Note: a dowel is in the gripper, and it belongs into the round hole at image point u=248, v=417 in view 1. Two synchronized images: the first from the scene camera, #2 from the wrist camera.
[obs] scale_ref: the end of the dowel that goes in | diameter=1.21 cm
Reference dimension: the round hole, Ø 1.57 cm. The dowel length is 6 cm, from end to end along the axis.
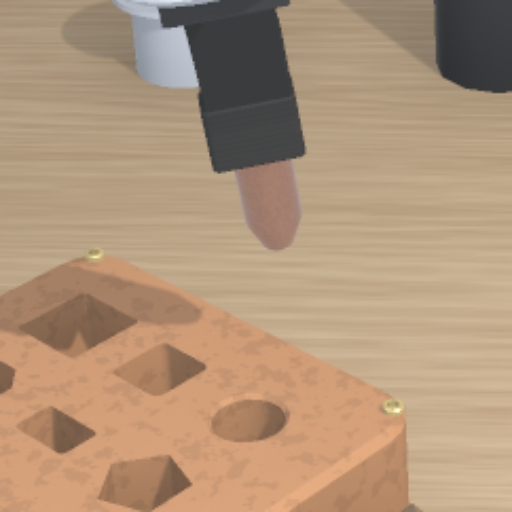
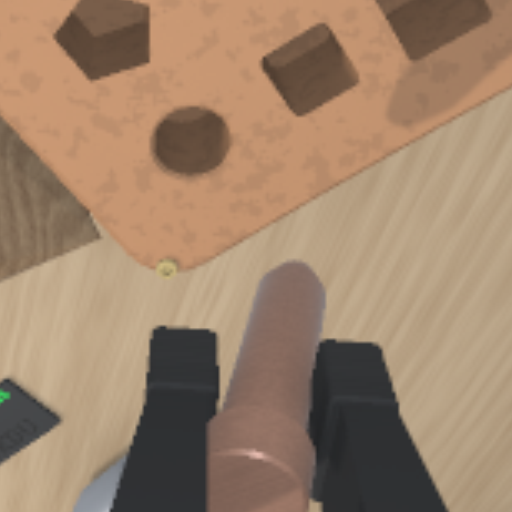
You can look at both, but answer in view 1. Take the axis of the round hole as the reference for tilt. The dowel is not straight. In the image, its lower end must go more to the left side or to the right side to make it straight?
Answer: left

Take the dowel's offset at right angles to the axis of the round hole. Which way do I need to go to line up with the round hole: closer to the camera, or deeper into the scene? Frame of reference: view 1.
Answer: Closer to the camera.

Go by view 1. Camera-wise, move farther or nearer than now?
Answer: Nearer

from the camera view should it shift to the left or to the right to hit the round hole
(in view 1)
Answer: to the left

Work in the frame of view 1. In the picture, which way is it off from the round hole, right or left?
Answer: right

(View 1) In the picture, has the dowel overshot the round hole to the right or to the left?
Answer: It has overshot to the right.

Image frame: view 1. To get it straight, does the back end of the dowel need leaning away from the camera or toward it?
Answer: Away from the camera

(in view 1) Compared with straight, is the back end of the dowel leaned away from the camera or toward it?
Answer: Toward the camera

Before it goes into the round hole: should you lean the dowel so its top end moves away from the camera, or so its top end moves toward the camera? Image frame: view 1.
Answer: away
